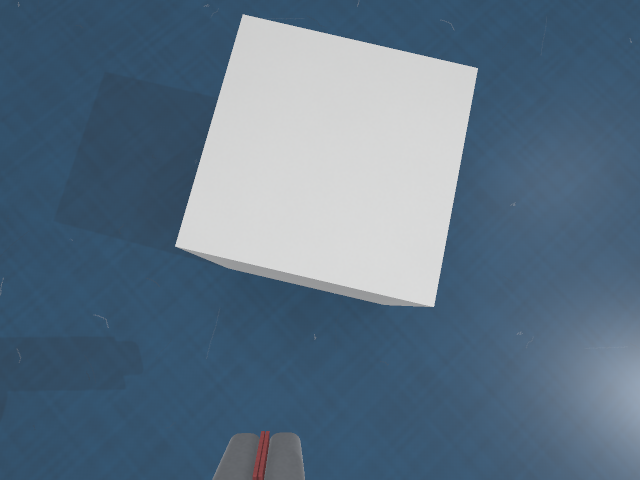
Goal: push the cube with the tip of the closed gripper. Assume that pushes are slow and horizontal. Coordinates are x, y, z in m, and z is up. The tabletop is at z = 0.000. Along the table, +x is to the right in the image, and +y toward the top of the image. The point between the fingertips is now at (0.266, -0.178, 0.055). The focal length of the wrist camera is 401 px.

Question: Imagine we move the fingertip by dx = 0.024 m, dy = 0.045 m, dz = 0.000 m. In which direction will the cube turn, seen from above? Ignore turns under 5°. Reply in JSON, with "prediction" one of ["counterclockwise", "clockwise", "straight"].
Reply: {"prediction": "counterclockwise"}

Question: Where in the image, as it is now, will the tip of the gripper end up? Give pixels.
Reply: (364, 259)

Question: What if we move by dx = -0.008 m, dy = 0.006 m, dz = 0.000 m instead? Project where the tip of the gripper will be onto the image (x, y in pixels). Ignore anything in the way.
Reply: (231, 427)

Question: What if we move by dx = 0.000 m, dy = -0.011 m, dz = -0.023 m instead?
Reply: (273, 463)

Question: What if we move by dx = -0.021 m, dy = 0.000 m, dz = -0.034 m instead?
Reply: (211, 413)

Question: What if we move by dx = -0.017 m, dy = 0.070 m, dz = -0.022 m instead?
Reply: (221, 186)

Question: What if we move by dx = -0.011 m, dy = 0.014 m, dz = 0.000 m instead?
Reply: (218, 391)

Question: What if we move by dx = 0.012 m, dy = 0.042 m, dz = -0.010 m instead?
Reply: (317, 275)
